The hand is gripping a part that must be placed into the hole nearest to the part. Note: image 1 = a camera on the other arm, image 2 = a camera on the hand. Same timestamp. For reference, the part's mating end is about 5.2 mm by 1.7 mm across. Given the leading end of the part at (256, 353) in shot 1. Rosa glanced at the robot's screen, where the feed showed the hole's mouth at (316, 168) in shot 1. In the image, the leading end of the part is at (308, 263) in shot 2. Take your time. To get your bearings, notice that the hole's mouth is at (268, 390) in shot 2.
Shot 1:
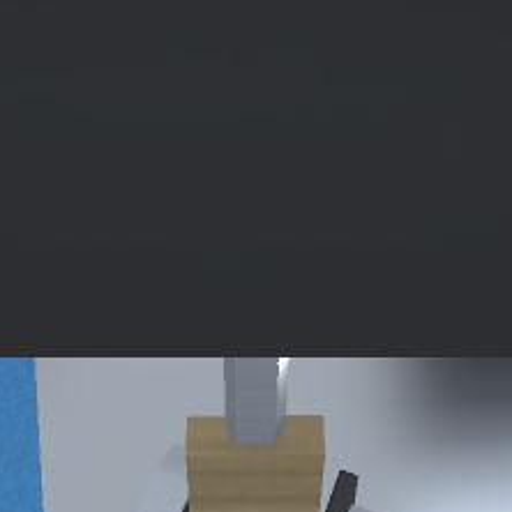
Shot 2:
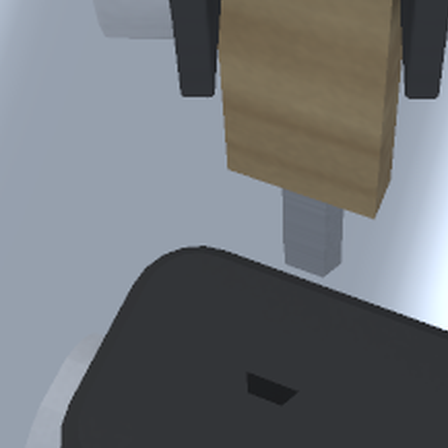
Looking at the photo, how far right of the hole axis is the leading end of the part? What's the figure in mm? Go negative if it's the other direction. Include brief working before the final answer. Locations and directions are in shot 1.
Leading end at (256, 353), hole at (316, 168)
Gap along the axis ≈ 25.0 mm
Pushed straight in, it lands at (263, 153)
Its miss has a component of 53.9 px left
Scale that way ≈ 15.58 px/mm
Offset = 53.9 / 15.58 = 3.5 mm
=> -3.5
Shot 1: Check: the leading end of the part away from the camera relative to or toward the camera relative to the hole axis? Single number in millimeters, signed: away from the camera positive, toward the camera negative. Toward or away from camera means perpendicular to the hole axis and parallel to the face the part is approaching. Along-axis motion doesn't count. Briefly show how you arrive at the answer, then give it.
Shot 1: leading end at (256, 353), hole at (316, 168)
Shot 2: leading end at (308, 263), hole at (268, 390)
Let g be the gap along the axis, d the offset away from shot 1's camera, and s the offset to the right in shot 1
s ≈ -3.5 mm
In shot 1 it looks 14.7 mm out along the axis: 0.62 g - 0.79 d - 0.02 s = 14.7
In shot 2 it looks 9.8 mm out along the axis: 0.4 g + 0.86 d + 0.32 s = 9.8
Solving: g = 25.0 mm, d = 1.1 mm
=> +1.1
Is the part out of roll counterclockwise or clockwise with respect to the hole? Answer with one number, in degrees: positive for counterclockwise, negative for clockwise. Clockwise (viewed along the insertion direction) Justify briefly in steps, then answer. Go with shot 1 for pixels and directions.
Across its leading end, its midline runs from (225, 353) to (288, 353)
Matched to the hole, that would run from (225, 353) to (288, 353)
So it's rolled about 0°
=> 0
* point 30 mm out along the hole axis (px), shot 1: (298, 400)
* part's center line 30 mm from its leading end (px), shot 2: (310, 34)
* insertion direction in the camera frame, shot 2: [-0.02, 0.68, 0.74]
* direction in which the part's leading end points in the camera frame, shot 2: [-0.01, 0.68, 0.74]
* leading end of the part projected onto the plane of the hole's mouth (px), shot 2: (305, 390)
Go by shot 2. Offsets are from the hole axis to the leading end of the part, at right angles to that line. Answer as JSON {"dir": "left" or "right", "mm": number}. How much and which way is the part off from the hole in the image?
{"dir": "right", "mm": 3.6}
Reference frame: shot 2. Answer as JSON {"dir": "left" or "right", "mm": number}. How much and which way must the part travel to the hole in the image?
{"dir": "left", "mm": 3.6}
